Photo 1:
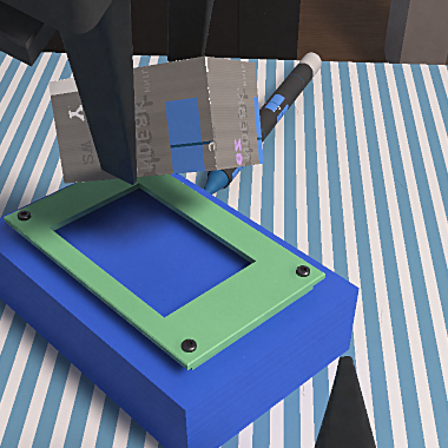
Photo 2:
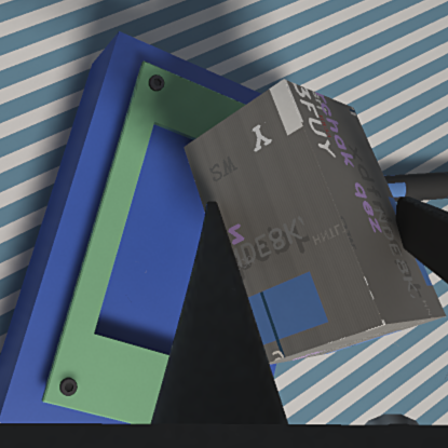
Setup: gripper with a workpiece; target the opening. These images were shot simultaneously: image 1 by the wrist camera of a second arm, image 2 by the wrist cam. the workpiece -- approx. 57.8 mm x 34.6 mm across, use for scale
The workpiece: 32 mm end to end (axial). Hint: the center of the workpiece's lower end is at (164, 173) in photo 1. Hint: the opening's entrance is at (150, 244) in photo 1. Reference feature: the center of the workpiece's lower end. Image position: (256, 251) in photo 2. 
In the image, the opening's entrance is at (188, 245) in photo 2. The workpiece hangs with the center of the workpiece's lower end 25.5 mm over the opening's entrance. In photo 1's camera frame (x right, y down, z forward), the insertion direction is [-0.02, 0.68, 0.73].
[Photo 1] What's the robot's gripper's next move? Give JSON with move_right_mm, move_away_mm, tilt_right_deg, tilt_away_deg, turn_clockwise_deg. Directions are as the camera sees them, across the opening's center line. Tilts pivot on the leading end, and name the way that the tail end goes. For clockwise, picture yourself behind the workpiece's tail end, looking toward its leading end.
{"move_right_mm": -7.0, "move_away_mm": -4.9, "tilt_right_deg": 2, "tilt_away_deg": -32, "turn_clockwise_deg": 22}
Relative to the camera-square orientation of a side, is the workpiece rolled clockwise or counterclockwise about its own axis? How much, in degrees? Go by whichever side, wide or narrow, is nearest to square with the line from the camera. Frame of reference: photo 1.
32° clockwise
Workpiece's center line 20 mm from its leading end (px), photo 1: (157, 111)
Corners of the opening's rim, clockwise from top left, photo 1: (49, 227), (139, 182), (256, 261), (164, 317)
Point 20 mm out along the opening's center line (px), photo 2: (219, 242)
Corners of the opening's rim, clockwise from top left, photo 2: (154, 121), (271, 168), (222, 370), (93, 333)
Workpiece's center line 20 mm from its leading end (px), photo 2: (321, 220)
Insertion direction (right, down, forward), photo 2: [-0.32, 0.11, 0.94]
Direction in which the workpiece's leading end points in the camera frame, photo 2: [-0.65, 0.42, 0.63]
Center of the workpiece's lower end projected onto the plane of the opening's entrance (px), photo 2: (212, 255)
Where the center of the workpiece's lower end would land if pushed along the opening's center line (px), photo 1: (169, 234)
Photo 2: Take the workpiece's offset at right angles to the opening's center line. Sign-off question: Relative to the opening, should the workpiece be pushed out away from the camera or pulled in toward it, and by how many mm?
In toward the camera, 7.7 mm
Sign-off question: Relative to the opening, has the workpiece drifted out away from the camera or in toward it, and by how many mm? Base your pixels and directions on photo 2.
Out away from the camera, 7.7 mm
